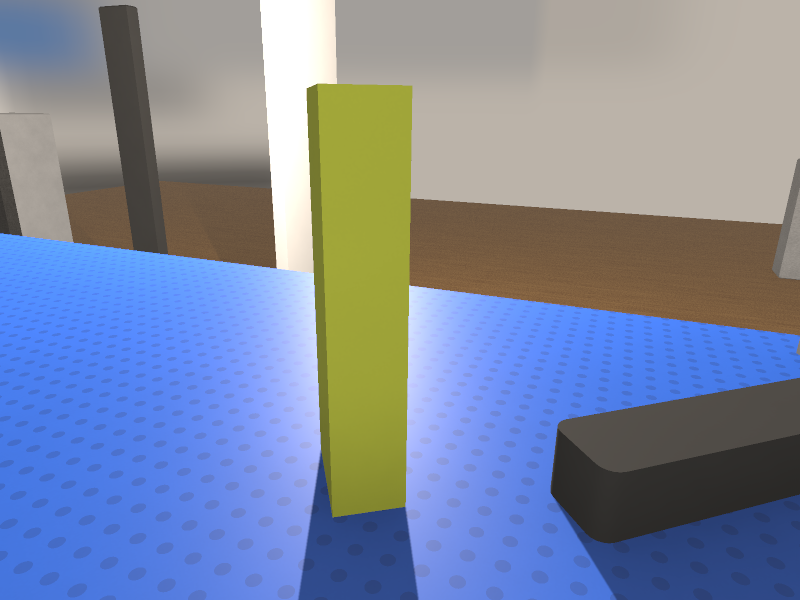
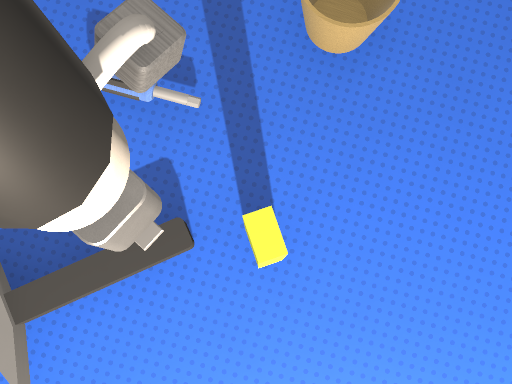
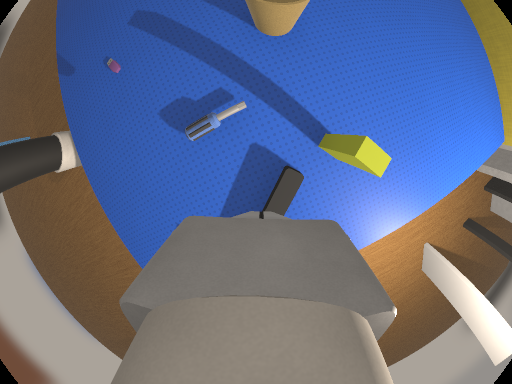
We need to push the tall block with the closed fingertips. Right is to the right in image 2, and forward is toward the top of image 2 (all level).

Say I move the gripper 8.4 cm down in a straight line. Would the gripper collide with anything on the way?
No
